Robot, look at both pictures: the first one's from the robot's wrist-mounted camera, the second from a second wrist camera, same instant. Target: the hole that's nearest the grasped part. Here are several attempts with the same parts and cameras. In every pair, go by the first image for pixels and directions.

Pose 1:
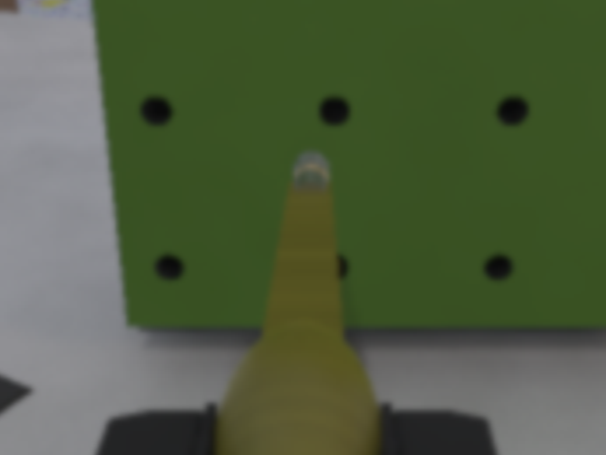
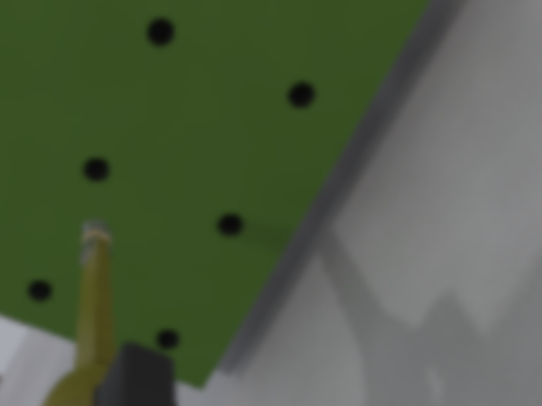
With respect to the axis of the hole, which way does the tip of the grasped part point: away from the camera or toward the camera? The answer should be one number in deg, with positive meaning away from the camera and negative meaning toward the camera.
0
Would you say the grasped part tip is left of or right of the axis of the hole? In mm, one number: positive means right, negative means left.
-3.2
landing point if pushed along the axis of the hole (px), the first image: (313, 120)
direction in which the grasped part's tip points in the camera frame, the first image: [0.00, -0.42, 0.91]

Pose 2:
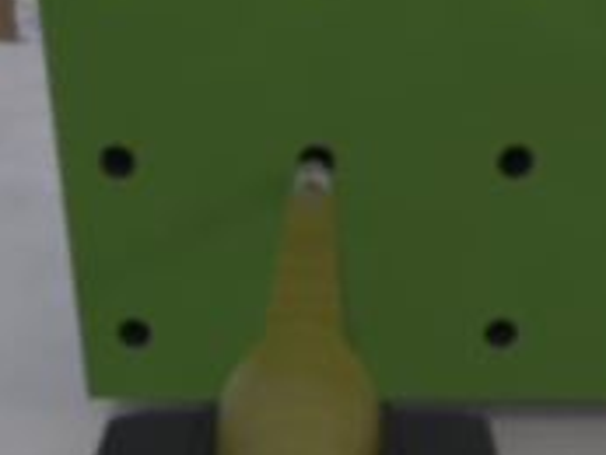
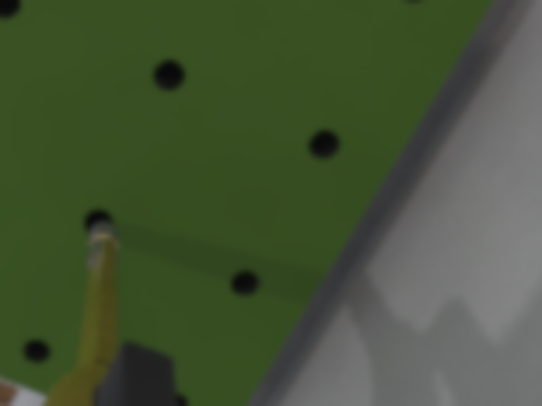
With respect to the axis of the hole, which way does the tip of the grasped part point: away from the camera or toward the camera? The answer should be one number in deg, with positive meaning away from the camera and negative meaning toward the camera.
0
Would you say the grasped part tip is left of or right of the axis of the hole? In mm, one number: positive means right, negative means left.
-0.6
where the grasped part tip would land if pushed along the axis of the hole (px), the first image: (311, 171)
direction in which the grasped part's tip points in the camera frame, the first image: [0.00, -0.39, 0.92]

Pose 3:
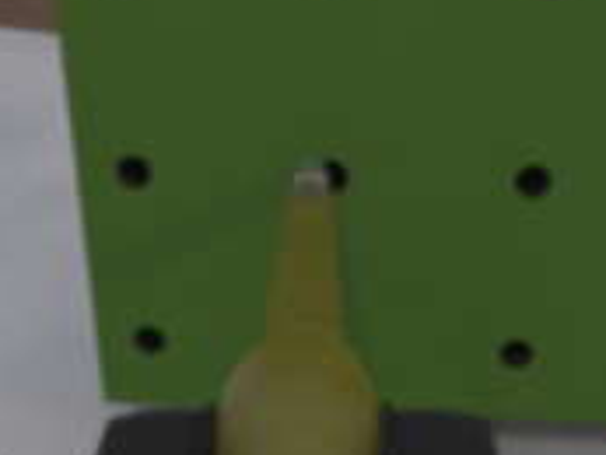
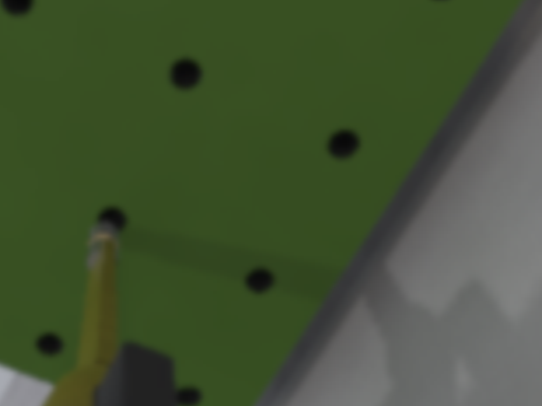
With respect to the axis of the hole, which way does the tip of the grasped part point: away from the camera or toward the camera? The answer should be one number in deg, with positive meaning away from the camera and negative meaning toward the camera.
1
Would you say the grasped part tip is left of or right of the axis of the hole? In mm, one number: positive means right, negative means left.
-2.6
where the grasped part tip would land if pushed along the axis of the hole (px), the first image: (311, 174)
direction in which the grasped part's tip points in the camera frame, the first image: [0.00, -0.39, 0.92]

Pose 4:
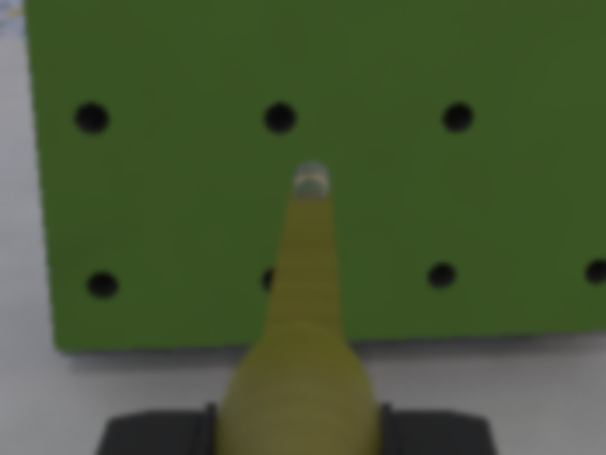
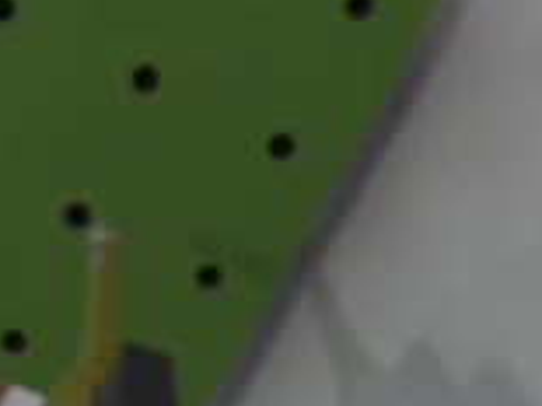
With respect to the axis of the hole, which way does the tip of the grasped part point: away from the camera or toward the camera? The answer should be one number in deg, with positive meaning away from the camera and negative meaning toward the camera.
2
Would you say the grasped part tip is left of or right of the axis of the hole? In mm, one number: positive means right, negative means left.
1.8
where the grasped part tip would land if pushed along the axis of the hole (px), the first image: (299, 140)
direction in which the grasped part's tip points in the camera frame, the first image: [0.00, -0.39, 0.92]

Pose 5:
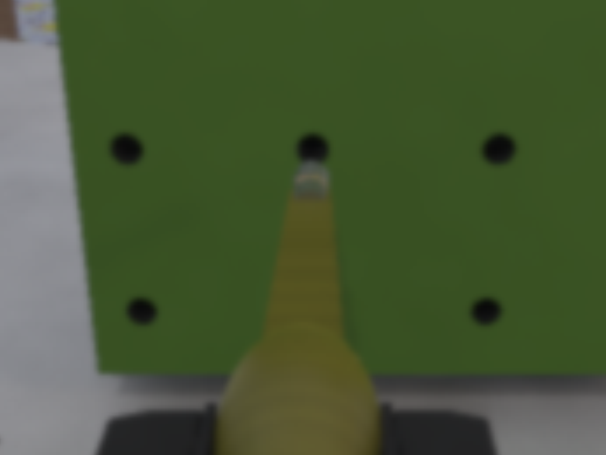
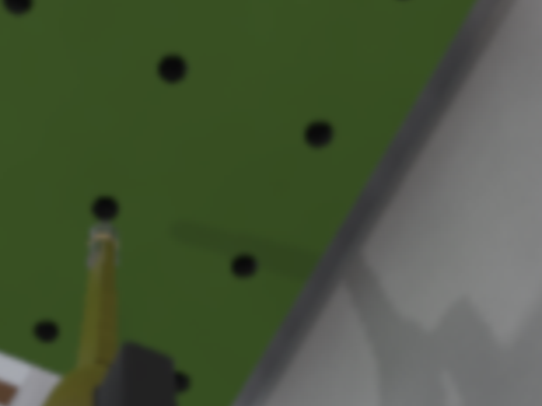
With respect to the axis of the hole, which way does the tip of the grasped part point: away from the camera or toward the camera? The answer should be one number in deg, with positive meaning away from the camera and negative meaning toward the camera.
0
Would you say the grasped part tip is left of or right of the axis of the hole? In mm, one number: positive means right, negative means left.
0.0
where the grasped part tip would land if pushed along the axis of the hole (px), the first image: (312, 149)
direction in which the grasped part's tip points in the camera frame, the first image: [0.00, -0.39, 0.92]

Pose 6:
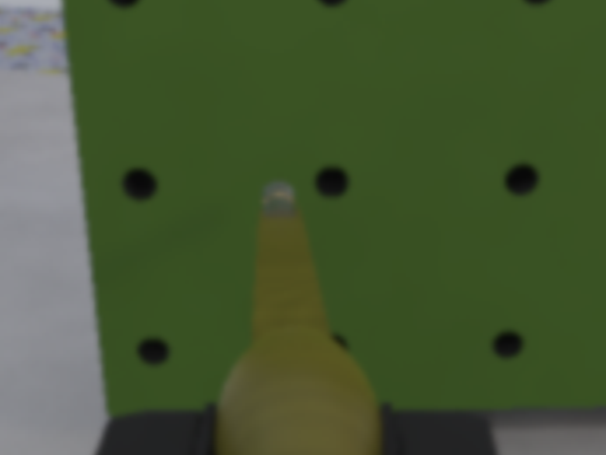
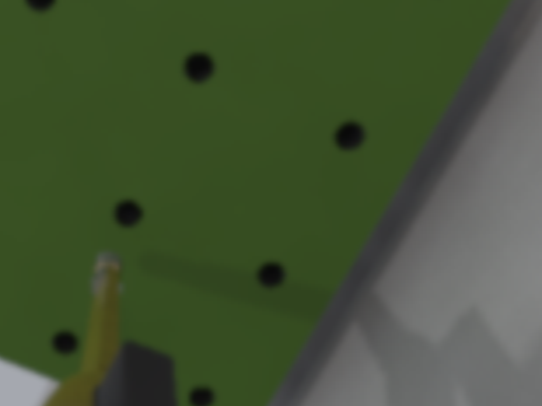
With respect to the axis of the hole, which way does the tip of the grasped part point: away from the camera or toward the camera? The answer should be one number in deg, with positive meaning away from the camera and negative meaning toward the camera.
2
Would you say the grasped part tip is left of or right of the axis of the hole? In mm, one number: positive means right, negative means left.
-7.6
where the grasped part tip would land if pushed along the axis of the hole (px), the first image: (278, 182)
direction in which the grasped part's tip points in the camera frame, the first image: [-0.08, -0.34, 0.94]
